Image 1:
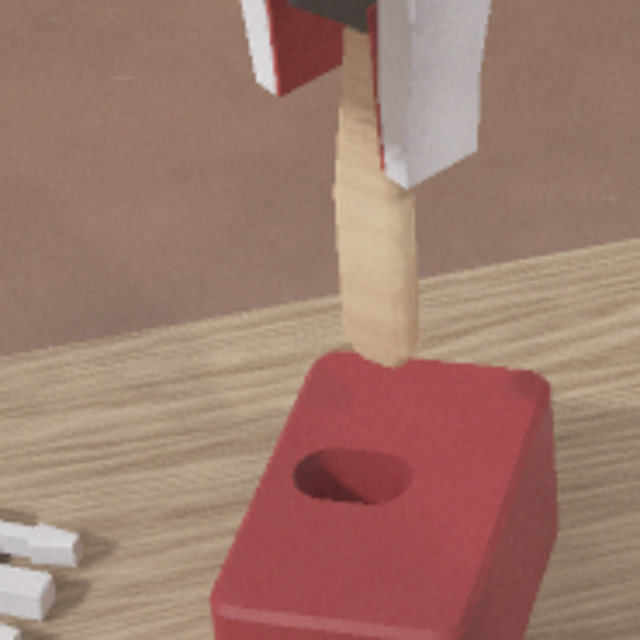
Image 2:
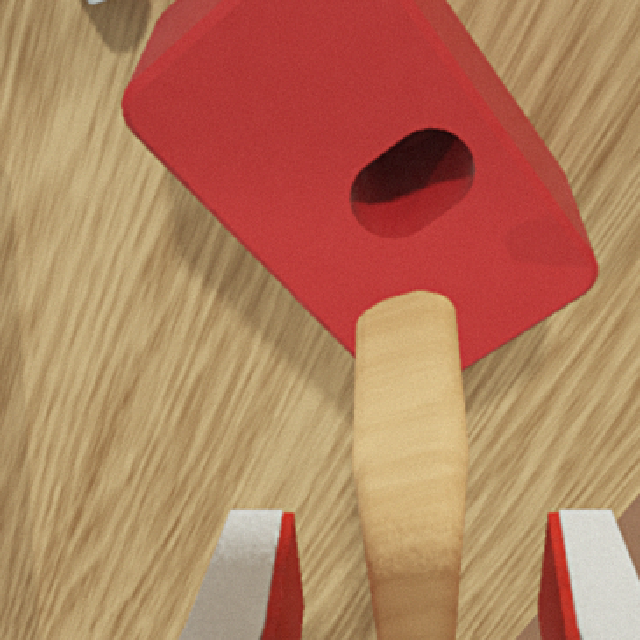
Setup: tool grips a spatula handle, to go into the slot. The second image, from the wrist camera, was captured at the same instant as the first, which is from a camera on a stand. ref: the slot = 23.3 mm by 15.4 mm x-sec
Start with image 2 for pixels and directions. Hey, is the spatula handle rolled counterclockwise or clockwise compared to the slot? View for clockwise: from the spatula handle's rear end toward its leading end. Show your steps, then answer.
Across its leading end, its midline runs from (377, 315) to (433, 299)
Matched to the slot, that would run from (381, 322) to (429, 291)
So it's rolled about 20° clockwise
So: clockwise
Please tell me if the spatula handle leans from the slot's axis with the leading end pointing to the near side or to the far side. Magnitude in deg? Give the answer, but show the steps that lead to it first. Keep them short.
If it were straight, the spatula handle would be seen about 32° from end-on
It's seen about 33° from end-on
Its rear end leans 33 - 32 = 1° to the far side, so its leading end points to the near side
So: near side, 1 degree
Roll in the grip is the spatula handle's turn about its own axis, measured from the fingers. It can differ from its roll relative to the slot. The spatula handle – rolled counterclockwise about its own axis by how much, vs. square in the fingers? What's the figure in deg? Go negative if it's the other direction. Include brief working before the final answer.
Across its leading end, its midline runs from (377, 315) to (433, 299)
Square in the fingers, that would run from (375, 308) to (435, 307)
So it's rolled about 17° counterclockwise
So: 17
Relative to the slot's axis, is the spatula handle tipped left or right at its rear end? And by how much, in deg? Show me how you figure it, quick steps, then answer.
Leading end at (405, 307)
50 mm back along its center line: (413, 537)
If it were straight, that would be at (421, 531)
The difference has a component of 8.5 px left
At about 8.28 px/mm, that's 8.5 / 8.28 = 1.0 mm
Its rear end leans asin(1.0 / 50) = 1° that way, so its leading end points right
So: left, 1 degree
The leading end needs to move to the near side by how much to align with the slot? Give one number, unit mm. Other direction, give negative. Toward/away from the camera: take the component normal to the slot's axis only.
7.9
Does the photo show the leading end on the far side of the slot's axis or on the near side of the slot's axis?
far side
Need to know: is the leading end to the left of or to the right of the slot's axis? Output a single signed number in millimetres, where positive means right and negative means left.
-2.8
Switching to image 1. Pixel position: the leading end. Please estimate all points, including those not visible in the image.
(383, 355)
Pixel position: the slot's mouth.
(353, 475)
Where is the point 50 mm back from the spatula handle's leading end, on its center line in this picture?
(370, 134)
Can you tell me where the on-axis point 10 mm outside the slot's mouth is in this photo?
(348, 435)
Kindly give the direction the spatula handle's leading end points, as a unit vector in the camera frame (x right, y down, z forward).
[0.03, 0.80, 0.60]
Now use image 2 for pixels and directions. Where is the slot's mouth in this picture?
(412, 185)
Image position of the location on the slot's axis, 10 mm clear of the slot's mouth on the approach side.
(414, 212)
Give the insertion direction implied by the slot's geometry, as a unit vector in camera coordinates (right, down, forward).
[-0.05, -0.67, 0.74]
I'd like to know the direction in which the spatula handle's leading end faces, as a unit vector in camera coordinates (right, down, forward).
[-0.03, -0.69, 0.73]
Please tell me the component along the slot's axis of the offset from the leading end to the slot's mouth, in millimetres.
25.9 mm
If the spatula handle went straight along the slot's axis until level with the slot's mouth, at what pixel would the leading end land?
(399, 228)
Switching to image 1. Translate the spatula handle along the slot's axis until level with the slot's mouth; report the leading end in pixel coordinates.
(393, 462)
